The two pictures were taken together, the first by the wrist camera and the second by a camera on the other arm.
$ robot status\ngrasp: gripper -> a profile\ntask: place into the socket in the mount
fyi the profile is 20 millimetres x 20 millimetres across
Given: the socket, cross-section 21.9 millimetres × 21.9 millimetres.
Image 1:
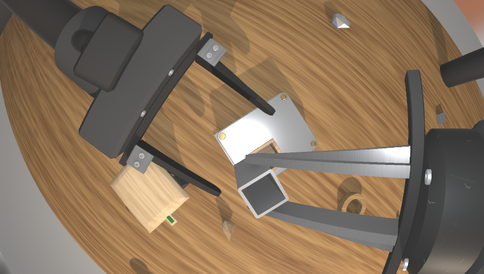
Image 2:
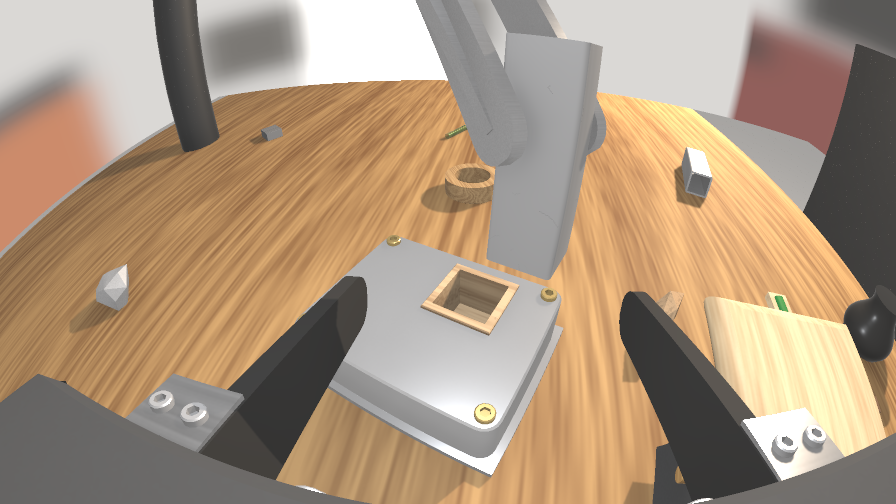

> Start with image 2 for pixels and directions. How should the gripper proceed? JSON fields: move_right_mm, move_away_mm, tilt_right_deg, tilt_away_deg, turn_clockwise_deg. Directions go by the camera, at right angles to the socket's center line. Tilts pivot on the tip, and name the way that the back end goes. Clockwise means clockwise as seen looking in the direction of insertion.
{"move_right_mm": -17.9, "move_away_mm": 11.8, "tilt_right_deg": -2, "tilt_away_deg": -6, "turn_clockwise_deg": -1}
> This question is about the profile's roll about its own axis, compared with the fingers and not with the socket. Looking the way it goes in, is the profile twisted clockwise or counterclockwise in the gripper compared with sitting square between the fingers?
It's twisted counterclockwise in the gripper.
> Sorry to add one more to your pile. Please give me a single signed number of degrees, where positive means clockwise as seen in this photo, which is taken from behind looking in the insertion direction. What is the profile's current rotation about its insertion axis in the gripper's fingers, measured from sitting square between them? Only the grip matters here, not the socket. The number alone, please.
-29
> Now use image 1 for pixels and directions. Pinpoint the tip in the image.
(249, 169)
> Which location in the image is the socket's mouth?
(268, 157)
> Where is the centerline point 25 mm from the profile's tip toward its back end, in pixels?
(254, 176)
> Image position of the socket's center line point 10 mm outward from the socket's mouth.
(270, 158)
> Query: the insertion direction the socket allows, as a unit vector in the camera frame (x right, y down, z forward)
[-0.01, 0.05, 1.00]
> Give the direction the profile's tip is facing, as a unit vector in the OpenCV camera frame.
[-0.08, -0.04, 1.00]
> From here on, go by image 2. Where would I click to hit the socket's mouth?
(471, 294)
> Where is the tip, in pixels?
(528, 253)
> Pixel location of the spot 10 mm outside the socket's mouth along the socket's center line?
(472, 275)
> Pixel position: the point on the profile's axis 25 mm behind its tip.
(541, 176)
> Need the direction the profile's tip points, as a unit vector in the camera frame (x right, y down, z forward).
[-0.04, 0.84, 0.54]
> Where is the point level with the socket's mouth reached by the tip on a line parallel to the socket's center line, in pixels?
(517, 322)
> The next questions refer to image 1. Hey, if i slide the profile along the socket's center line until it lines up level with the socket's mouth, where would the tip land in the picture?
(248, 165)
